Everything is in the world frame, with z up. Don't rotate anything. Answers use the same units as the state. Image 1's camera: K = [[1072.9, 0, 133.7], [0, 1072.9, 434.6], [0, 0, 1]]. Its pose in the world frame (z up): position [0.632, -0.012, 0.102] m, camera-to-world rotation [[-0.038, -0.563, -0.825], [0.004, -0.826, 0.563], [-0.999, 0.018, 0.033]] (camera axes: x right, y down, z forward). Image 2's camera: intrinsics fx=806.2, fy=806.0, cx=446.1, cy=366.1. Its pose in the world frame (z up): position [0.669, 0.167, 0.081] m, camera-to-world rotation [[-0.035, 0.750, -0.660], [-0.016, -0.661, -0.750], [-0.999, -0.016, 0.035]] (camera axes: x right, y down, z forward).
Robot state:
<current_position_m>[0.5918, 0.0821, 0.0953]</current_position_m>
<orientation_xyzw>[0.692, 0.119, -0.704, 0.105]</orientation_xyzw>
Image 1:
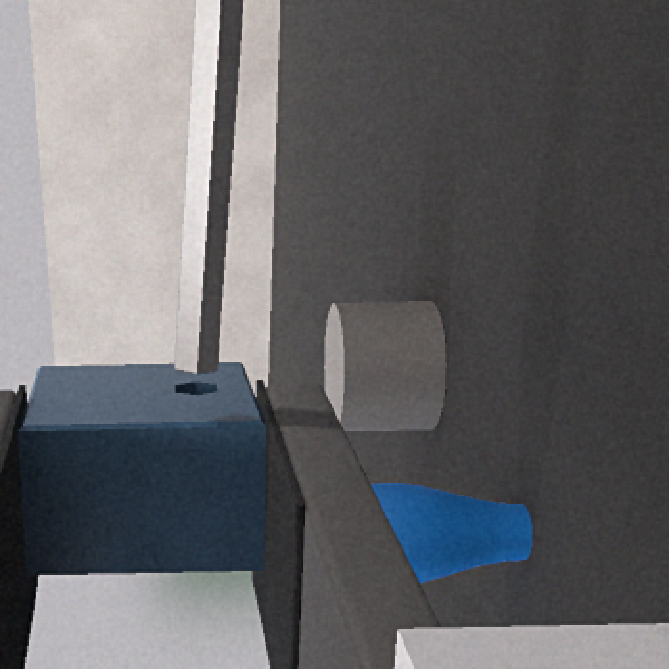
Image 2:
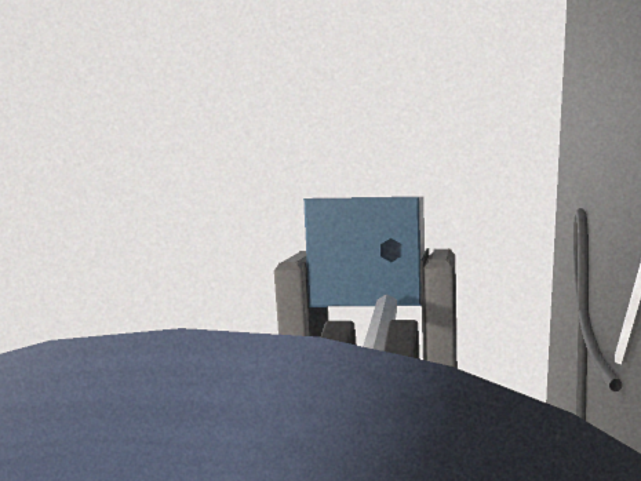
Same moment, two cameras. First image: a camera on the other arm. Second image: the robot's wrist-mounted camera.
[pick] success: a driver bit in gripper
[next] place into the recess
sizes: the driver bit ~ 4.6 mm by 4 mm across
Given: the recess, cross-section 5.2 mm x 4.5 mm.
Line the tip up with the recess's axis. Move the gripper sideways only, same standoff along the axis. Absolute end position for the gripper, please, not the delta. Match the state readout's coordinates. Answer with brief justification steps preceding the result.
Now at [0.5918, 0.0821, 0.0953]
Move by [-0.0065, 0.0086, -0.0003]
x: 0.5918 - 0.0065 = 0.5853
y: 0.0821 + 0.0086 = 0.0907
z: 0.0953 - 0.0003 = 0.0950
=> [0.5853, 0.0907, 0.0950]

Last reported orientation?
[0.692, 0.119, -0.704, 0.105]
